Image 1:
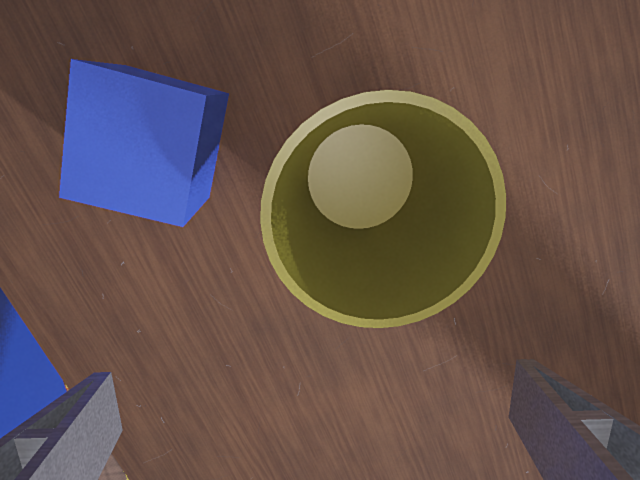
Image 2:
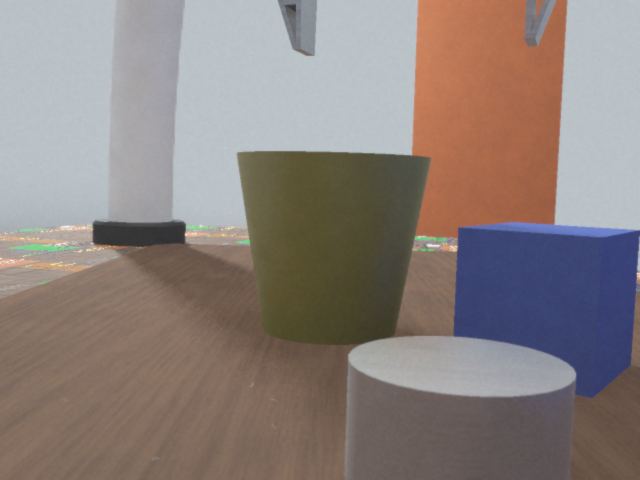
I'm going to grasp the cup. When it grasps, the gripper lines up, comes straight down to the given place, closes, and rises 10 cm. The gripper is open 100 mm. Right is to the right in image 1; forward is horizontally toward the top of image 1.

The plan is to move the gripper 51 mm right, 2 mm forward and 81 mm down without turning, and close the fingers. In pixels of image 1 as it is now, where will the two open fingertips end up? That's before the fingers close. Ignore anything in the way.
(315, 267) and (549, 261)

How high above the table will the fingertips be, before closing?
44 mm

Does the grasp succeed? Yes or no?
No
